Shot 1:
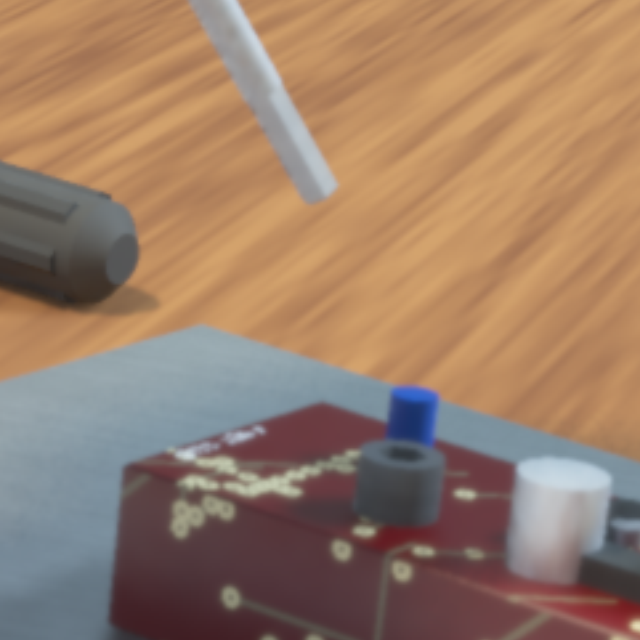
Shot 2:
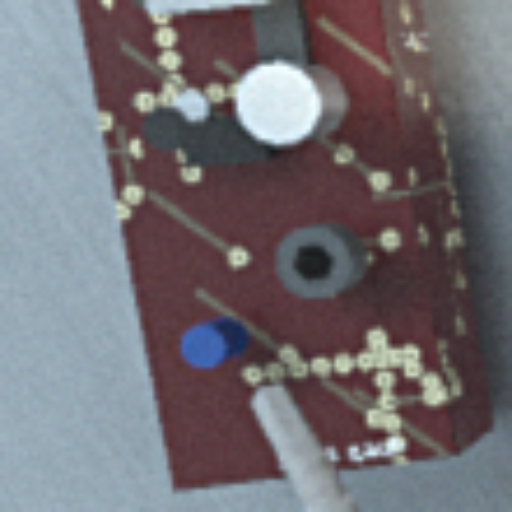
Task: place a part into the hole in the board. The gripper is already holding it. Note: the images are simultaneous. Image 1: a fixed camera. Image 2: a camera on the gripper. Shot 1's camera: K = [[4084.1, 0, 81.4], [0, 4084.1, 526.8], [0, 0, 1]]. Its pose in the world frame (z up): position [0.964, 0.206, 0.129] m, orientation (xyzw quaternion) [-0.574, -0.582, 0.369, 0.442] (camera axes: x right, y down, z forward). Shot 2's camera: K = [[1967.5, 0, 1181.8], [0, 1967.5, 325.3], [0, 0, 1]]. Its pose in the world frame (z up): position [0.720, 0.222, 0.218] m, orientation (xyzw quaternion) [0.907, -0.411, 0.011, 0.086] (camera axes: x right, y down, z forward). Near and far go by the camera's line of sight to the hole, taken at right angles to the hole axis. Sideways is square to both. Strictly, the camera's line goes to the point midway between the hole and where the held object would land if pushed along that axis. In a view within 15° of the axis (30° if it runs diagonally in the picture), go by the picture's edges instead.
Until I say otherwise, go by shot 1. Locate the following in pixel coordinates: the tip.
(321, 194)
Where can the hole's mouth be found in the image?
(402, 454)
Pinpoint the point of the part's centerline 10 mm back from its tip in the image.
(262, 90)
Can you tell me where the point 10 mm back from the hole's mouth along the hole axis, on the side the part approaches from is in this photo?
(417, 333)
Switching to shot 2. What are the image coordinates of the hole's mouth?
(313, 263)
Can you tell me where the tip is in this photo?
(271, 399)
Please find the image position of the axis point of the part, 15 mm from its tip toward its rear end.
(315, 479)
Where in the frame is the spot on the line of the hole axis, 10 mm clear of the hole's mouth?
(274, 276)
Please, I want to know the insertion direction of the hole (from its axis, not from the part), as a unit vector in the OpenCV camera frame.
[-0.09, -0.15, 0.98]
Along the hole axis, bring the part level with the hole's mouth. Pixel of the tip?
(345, 362)
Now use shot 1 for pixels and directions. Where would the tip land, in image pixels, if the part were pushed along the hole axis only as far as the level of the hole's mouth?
(295, 425)
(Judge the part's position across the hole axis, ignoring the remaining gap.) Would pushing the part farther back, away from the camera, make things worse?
Yes
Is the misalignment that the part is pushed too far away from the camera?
Yes
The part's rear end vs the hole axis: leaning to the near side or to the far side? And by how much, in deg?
Near side, 13°
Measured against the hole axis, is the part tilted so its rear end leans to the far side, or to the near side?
Near side
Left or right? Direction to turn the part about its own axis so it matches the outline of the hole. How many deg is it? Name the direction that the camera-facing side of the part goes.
Can't tell exactly from this view: probably between 0° and 30° right. A closer look or another angle would help.
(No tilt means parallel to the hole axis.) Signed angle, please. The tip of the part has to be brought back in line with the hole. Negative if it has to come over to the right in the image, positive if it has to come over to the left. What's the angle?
32°
